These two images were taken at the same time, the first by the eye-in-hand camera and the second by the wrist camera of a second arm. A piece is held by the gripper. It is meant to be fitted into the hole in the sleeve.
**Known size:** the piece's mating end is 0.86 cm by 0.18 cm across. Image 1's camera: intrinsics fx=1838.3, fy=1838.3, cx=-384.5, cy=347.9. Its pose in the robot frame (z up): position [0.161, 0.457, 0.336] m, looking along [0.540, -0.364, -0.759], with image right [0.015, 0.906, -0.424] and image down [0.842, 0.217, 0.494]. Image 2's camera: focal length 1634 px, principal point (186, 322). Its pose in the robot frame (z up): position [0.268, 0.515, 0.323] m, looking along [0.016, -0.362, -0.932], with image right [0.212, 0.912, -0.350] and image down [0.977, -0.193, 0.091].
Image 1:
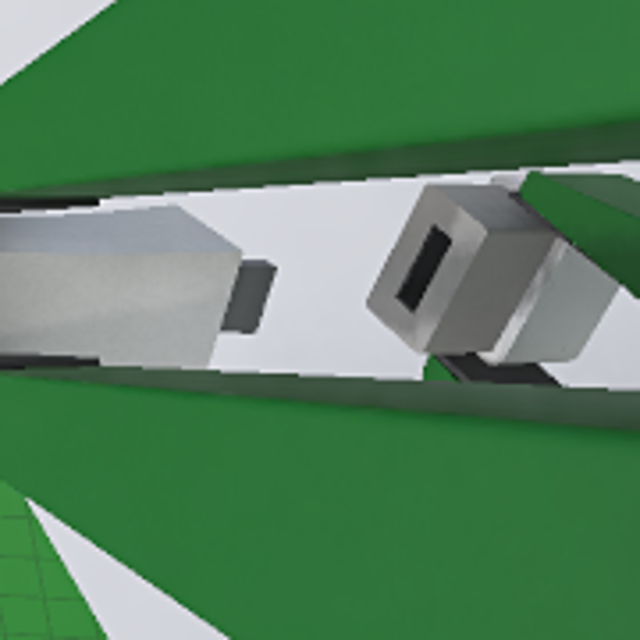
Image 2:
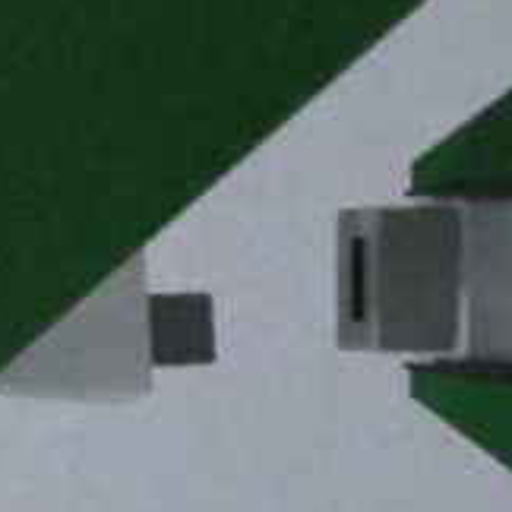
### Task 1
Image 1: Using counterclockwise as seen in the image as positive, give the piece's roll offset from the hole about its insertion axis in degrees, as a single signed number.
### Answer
10

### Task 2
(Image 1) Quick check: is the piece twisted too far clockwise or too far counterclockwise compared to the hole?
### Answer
counterclockwise

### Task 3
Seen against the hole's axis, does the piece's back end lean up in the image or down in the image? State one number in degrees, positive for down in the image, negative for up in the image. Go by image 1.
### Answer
-3

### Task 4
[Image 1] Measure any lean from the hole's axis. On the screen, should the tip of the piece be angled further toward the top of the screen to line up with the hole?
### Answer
Yes

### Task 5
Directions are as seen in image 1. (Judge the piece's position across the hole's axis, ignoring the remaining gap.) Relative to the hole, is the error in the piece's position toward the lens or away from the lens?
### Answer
Away from the lens

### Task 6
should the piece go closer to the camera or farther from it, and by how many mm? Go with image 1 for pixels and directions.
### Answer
closer to the camera, 6.2 mm

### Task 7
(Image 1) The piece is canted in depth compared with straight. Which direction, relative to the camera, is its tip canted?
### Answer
Toward the camera

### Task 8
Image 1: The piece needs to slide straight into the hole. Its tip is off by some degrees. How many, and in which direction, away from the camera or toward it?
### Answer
4 degrees, toward the camera.

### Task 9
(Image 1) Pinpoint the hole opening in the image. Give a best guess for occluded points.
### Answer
(423, 269)

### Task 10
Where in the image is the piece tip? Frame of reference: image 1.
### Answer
(263, 297)

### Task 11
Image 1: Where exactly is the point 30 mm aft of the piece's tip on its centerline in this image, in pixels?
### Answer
(34, 288)

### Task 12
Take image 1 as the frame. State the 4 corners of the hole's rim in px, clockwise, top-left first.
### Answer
(433, 226), (450, 240), (413, 310), (397, 296)

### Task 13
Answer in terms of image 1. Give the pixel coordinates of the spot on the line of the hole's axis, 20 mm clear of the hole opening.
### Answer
(287, 270)

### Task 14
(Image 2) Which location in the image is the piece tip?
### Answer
(212, 329)

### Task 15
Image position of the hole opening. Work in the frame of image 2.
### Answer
(357, 279)

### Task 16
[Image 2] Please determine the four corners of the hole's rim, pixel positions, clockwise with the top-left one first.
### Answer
(351, 240), (363, 239), (363, 319), (351, 319)

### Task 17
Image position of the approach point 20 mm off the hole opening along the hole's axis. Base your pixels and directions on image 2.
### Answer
(208, 279)

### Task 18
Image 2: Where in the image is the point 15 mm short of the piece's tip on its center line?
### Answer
(91, 331)

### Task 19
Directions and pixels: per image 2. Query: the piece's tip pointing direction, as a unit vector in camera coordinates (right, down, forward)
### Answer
[0.95, -0.01, 0.30]

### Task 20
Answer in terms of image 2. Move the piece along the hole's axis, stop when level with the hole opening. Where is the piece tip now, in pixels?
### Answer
(344, 327)

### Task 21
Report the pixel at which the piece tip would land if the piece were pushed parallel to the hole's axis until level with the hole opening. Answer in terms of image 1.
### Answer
(383, 295)

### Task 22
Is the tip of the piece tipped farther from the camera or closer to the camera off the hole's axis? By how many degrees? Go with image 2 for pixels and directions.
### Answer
closer, 5°

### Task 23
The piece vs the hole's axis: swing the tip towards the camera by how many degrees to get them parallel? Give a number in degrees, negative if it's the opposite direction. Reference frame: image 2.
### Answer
-5
